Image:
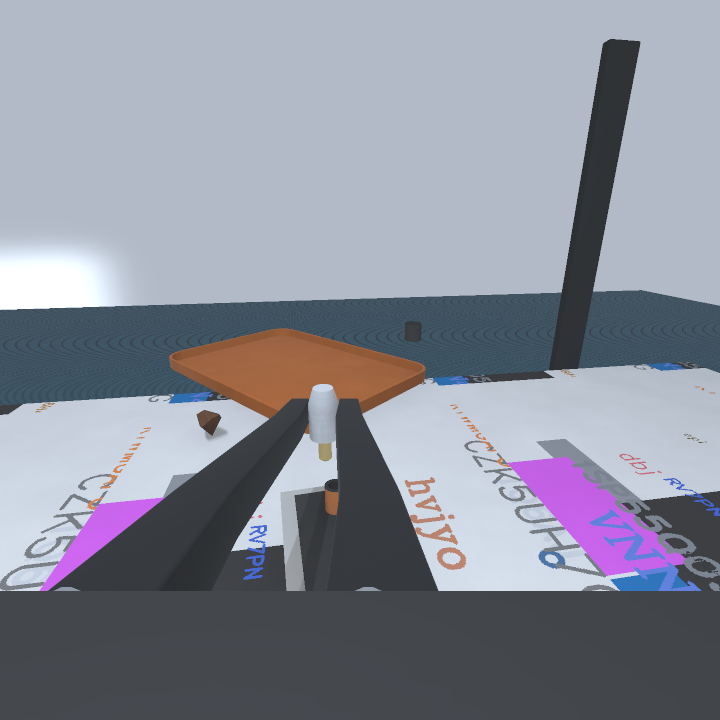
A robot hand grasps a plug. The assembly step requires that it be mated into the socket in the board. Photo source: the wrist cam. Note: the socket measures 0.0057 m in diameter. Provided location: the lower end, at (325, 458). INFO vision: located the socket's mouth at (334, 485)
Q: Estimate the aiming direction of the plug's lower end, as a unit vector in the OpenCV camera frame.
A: [0.00, 0.94, 0.33]

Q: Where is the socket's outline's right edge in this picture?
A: (341, 484)

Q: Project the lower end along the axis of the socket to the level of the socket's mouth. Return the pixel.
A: (326, 484)

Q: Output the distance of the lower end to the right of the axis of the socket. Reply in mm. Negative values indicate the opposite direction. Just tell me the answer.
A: -3.6

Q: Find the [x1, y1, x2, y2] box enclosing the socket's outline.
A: [328, 481, 341, 489]

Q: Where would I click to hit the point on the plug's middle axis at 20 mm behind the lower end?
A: (323, 416)

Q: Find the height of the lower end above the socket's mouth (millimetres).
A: 12.9
